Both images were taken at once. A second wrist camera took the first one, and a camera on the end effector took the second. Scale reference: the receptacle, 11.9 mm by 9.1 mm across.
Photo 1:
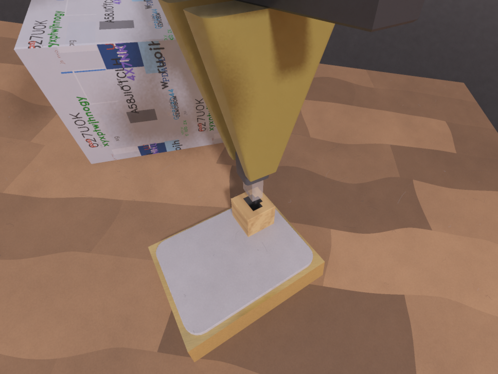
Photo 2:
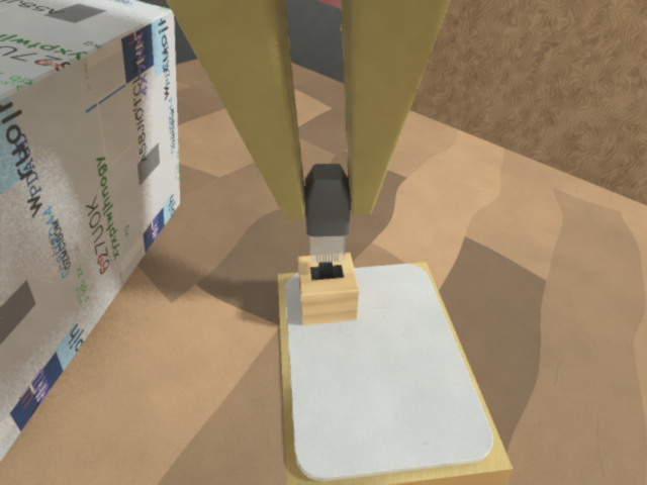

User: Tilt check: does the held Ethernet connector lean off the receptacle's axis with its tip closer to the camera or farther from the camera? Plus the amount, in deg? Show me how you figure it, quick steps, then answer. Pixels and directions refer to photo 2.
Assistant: If it were straight, the held Ethernet connector would be seen about 46° from end-on
It's seen about 46° from end-on
Its rear end leans 46 - 46 = 0°
Final answer: 0°

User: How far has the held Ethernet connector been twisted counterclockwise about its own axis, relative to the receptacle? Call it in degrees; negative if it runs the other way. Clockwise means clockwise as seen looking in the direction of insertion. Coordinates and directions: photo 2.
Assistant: -4
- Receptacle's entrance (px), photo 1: [252, 202]
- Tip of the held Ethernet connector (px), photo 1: [252, 193]
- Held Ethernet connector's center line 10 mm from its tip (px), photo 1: [252, 181]
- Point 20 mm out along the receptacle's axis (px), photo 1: [252, 179]
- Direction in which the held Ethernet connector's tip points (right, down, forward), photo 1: [0.02, 0.69, 0.72]
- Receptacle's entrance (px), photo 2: [326, 272]
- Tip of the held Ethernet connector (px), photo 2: [326, 256]
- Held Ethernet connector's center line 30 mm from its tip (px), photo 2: [327, 184]
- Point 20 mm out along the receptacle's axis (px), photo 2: [327, 230]
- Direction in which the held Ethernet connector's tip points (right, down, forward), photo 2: [0.00, 0.74, 0.67]
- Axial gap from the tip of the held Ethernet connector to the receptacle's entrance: 8.2 mm
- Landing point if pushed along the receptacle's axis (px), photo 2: [326, 272]
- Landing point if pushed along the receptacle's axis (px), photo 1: [252, 202]

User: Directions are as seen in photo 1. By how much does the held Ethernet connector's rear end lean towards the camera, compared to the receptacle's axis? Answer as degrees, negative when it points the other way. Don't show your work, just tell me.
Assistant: 0
